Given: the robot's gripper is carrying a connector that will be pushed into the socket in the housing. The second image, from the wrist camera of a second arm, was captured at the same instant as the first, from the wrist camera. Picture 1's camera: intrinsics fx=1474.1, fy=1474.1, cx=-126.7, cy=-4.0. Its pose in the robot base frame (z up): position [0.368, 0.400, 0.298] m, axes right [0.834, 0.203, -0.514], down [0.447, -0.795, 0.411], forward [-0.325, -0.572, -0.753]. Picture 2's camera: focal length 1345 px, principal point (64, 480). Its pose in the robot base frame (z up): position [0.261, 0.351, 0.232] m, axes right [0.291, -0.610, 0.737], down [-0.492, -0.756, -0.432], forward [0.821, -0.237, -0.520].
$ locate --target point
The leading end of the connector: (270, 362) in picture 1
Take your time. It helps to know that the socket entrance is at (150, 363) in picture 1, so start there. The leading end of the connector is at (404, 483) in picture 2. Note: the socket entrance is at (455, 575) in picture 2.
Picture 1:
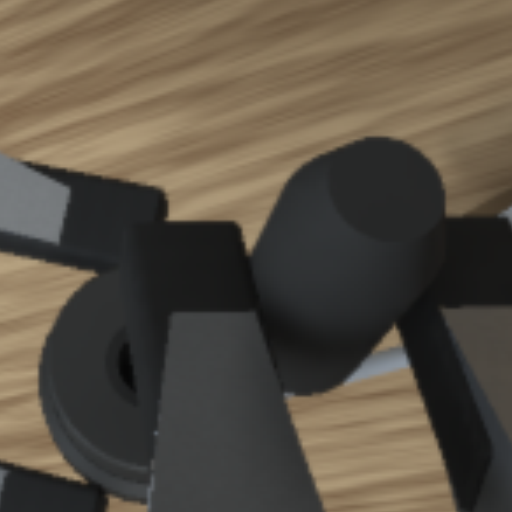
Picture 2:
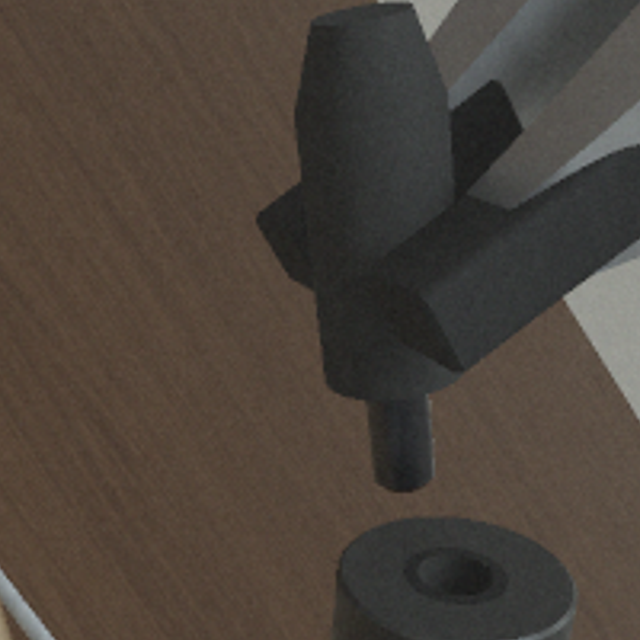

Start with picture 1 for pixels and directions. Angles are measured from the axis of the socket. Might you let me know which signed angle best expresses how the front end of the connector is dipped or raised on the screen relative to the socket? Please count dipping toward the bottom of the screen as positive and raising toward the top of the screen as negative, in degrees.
+8°
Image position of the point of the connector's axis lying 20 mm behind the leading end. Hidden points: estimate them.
(317, 291)
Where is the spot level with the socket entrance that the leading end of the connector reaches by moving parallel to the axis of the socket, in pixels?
(267, 367)
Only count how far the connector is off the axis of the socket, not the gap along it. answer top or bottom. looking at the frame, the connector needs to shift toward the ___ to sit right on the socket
top
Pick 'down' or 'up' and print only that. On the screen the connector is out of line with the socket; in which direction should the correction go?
up
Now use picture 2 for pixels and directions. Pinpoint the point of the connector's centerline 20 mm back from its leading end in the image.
(385, 273)
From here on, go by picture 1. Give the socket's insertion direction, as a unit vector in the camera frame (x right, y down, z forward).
[0.15, 0.38, 0.91]
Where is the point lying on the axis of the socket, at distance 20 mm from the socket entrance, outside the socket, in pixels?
(155, 327)
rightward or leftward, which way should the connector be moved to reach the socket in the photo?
leftward
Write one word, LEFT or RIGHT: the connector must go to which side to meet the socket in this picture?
LEFT
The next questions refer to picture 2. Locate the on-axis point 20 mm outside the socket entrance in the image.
(485, 361)
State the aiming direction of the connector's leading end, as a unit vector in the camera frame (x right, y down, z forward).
[0.19, 0.88, 0.43]
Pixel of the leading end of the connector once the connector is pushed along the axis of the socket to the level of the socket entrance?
(401, 510)
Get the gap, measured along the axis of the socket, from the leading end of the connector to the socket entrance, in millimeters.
3.0
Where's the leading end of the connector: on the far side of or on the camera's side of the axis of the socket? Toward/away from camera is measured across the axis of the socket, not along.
far side
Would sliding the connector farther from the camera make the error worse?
Yes
